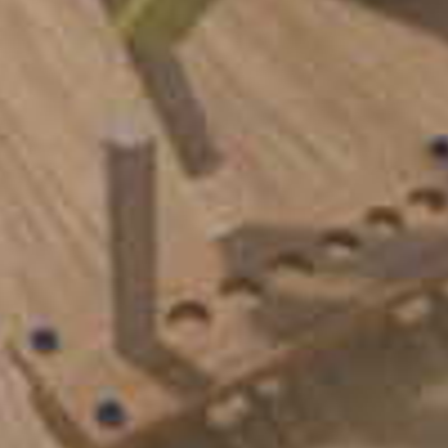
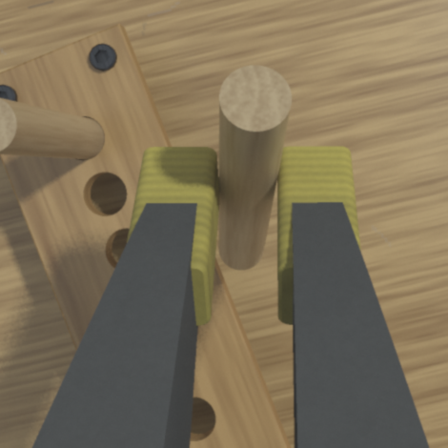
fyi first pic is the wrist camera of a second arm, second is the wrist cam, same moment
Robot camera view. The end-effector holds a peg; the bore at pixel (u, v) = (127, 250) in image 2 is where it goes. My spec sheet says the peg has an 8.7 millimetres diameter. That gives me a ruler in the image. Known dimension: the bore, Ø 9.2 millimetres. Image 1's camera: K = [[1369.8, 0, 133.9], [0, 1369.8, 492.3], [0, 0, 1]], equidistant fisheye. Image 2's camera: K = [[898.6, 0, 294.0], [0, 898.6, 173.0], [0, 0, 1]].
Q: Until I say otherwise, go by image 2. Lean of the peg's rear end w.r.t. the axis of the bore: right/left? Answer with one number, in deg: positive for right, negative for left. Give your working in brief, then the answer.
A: Tip at (241, 248)
50 mm back along its center line: (250, 155)
If it were straight, that would be at (202, 278)
The difference has a component of 44.9 px right
At about 7.19 px/mm, that's 44.9 / 7.19 = 6.2 mm
Its rear end leans asin(6.2 / 50) = 7° that way, so its tip points left
=> 7

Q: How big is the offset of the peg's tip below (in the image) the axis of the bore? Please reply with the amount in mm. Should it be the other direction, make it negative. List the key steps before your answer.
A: Tip at (241, 248), bore at (127, 250)
Gap along the axis ≈ 12.3 mm
Pushed straight in, it lands at (247, 243)
Its miss has a component of 7.4 px up in the image
Scale that way ≈ 4.84 px/mm
Offset = 7.4 / 4.84 = 1.5 mm
=> -1.5

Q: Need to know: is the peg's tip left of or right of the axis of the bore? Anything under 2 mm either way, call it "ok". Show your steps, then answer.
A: Tip at (241, 248), bore at (127, 250)
Gap along the axis ≈ 12.3 mm
Pushed straight in, it lands at (247, 243)
Its miss has a component of 120.4 px right
Scale that way ≈ 4.8 px/mm
Offset = 120.4 / 4.8 = 25.1 mm
=> right

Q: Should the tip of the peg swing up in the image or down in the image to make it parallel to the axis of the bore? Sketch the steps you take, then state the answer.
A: Tip at (241, 248)
50 mm back along its center line: (250, 155)
If it were straight, that would be at (202, 278)
The difference has a component of 122.0 px up in the image
At about 7.22 px/mm, that's 122.0 / 7.22 = 16.9 mm
Its rear end leans asin(16.9 / 50) = 20° that way, so its tip points down in the image
=> up
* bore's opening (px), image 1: (241, 290)
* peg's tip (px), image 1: (203, 164)
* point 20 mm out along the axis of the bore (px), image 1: (245, 213)
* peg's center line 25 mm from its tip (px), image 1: (157, 67)
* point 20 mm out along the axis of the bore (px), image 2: (102, 259)
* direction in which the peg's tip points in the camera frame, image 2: [-0.08, 0.34, 0.94]
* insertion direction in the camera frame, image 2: [0.05, 0.00, 1.00]
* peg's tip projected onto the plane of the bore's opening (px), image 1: (202, 210)
